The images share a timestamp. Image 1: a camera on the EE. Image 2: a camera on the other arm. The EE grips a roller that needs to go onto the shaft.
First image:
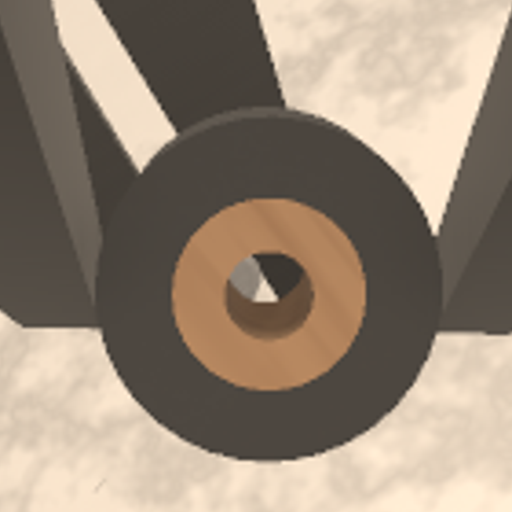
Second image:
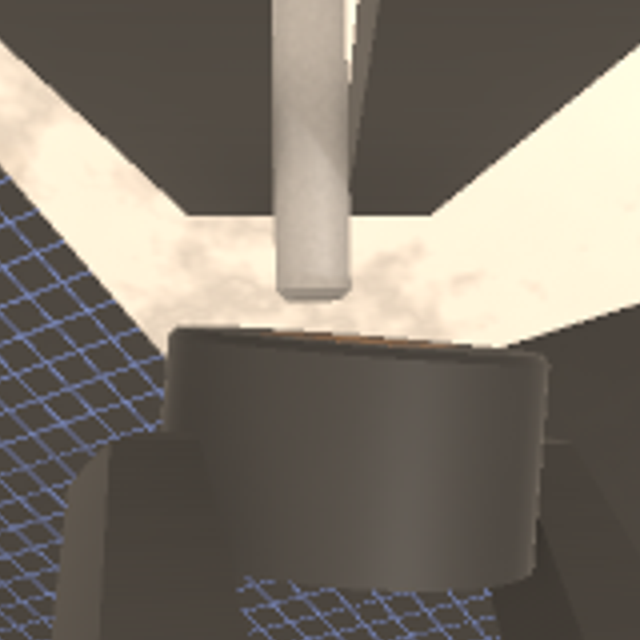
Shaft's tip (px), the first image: (232, 278)
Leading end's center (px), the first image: (265, 263)
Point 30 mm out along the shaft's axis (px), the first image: (244, 302)
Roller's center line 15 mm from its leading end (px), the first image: (268, 288)
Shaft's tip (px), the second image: (313, 300)
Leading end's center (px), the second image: (359, 339)
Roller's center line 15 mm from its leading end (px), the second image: (346, 505)
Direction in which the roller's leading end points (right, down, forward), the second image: [0.08, -1.00, -0.02]
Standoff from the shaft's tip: 3.6 mm
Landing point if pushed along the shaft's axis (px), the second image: (358, 299)
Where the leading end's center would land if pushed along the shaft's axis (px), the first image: (263, 261)

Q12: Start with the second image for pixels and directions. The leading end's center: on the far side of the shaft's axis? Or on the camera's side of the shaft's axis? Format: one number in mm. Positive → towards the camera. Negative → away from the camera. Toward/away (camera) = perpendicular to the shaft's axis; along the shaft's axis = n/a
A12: -0.4

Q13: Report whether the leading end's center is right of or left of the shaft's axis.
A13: Right

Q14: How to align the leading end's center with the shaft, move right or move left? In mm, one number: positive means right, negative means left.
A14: -4.0

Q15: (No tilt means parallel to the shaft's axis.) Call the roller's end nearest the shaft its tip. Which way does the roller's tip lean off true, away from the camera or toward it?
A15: Toward

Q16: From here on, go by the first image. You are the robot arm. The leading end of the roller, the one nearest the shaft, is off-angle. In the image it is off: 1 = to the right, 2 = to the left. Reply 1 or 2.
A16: 1

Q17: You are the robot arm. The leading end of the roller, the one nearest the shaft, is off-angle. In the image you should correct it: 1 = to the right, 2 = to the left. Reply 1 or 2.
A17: 2
